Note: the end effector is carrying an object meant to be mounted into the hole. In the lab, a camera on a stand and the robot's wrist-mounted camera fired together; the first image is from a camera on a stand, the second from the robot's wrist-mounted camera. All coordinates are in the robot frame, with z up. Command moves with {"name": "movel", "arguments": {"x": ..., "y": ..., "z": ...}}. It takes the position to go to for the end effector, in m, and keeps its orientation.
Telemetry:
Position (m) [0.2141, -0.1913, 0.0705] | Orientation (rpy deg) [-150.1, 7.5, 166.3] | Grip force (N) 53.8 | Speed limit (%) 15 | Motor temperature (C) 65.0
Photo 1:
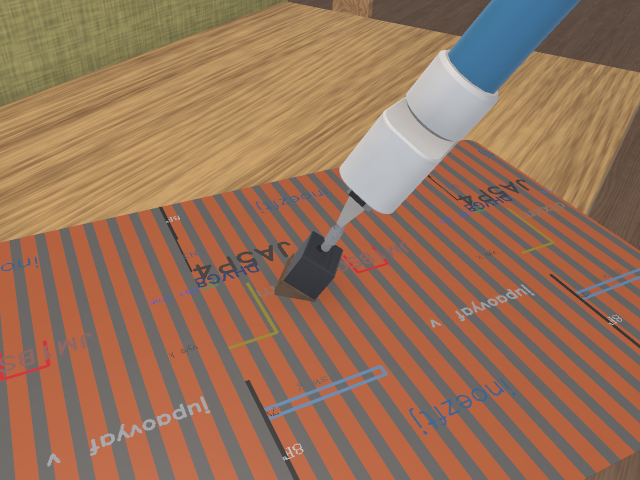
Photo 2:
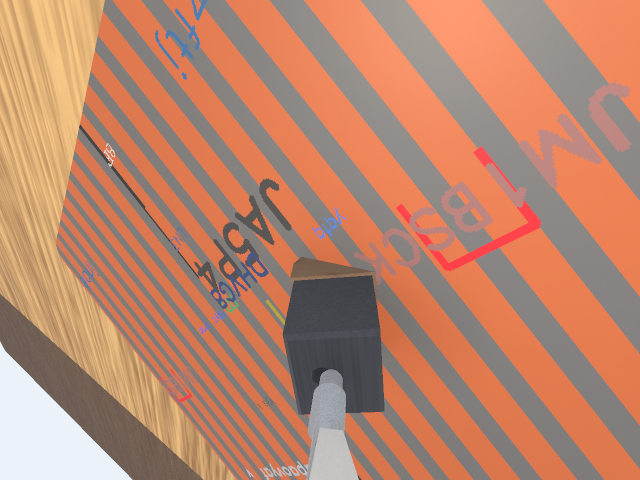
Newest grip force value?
53.8 N
